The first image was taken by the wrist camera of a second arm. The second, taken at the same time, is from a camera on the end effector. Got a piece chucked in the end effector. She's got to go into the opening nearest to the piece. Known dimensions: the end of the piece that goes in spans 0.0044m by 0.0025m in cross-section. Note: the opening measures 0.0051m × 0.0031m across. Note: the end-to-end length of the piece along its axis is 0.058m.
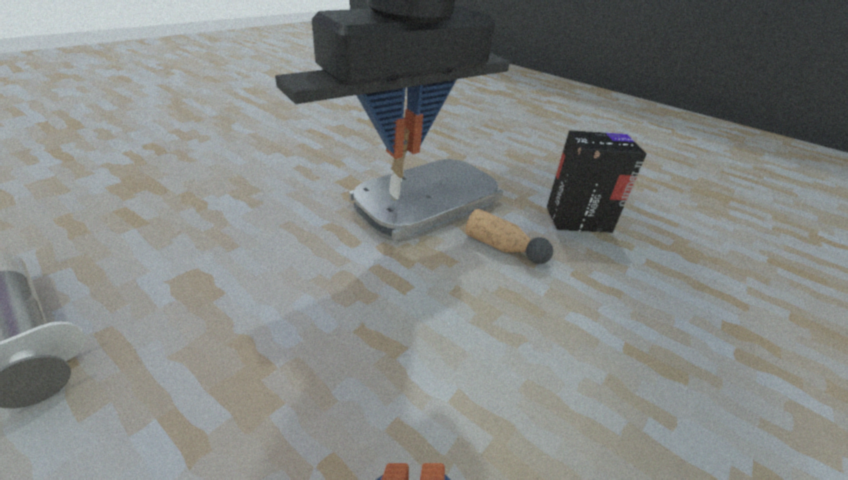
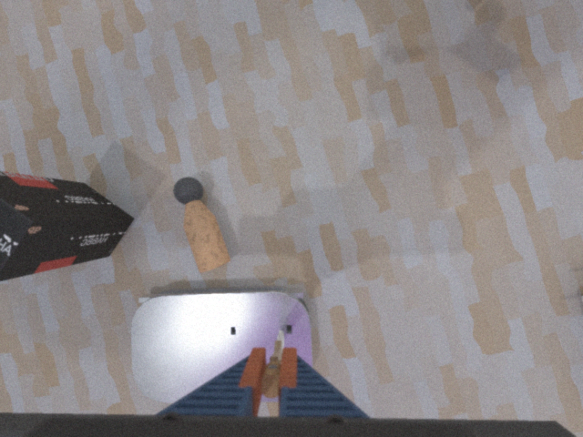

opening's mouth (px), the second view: [289, 329]
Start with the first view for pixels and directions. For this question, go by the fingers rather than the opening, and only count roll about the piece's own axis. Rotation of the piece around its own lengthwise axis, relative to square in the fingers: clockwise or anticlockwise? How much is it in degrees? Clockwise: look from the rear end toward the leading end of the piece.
Unclear from this view: probably between 7° clockwise and 23° anticlockwise. I'd look again from closer, or from another side.
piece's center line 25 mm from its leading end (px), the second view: [278, 351]
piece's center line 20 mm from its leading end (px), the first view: [395, 182]
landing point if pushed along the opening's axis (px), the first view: [392, 206]
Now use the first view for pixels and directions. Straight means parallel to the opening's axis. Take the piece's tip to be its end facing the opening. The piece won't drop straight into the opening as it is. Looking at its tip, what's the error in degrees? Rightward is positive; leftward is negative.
-5°
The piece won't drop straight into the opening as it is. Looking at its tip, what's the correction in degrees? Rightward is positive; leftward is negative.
+5°
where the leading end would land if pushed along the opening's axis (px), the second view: [282, 334]
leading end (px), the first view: [392, 205]
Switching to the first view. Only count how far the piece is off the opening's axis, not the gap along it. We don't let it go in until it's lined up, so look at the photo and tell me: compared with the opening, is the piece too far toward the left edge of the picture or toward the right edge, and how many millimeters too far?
Toward the right edge, 1.8 mm
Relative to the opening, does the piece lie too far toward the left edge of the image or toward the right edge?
It lies too far toward the right edge.
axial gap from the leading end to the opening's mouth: 0.5 mm
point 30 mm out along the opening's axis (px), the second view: [286, 360]
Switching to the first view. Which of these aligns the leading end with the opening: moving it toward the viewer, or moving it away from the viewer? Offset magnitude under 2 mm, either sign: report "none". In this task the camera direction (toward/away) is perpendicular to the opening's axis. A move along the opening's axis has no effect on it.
toward
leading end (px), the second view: [282, 334]
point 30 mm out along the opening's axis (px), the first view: [390, 169]
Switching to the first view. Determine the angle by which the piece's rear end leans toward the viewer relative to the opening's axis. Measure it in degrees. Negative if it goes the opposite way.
9
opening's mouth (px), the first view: [389, 209]
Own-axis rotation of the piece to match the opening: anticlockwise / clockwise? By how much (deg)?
Hard to tell from this view: probably between 13° clockwise and 17° anticlockwise. A closer look or another angle would help.
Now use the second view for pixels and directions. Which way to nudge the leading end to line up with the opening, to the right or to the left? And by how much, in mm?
3.6 mm right
